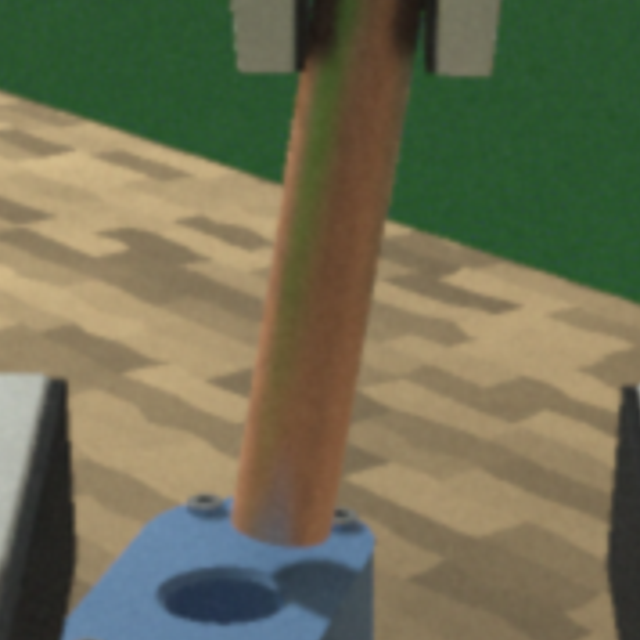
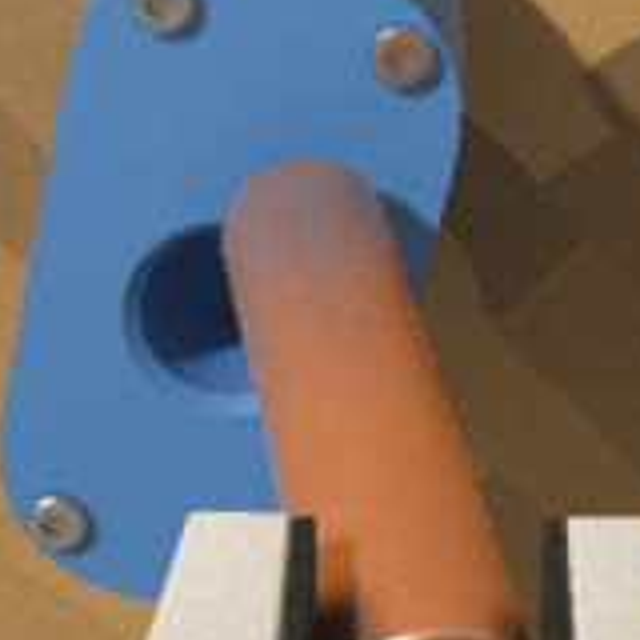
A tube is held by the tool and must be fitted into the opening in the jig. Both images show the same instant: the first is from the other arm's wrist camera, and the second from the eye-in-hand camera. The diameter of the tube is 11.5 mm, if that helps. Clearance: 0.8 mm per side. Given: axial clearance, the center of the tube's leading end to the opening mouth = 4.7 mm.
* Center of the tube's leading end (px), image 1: (280, 526)
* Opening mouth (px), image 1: (224, 594)
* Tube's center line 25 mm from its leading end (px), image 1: (315, 318)
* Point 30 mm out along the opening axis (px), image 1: (222, 336)
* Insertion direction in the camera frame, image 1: [-0.01, 0.92, 0.38]
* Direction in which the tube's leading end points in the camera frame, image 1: [-0.17, 0.91, 0.38]
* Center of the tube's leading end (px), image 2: (304, 236)
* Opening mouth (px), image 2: (228, 320)
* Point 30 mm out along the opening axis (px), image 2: (199, 521)
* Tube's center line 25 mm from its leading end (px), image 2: (349, 396)
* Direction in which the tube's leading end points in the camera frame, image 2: [-0.15, -0.52, 0.84]
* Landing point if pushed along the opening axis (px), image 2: (307, 209)
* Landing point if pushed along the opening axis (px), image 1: (280, 563)
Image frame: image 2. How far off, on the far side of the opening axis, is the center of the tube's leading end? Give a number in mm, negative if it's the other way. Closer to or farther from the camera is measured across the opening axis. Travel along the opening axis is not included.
-9
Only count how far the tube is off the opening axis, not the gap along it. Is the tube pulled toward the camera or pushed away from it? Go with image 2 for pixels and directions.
pulled
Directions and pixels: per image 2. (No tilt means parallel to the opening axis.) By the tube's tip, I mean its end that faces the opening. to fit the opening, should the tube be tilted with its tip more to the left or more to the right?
right
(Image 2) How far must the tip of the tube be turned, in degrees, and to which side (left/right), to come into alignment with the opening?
8.7 degrees, right
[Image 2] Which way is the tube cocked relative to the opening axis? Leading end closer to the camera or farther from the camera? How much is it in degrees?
1.3 degrees farther
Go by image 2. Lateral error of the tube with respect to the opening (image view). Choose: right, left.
Right
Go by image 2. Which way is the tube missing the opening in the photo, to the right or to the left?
It's missing it to the right.
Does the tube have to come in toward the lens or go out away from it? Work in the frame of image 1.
in
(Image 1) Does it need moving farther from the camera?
No.
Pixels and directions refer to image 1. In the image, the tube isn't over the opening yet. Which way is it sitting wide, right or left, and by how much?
Right, 6 mm
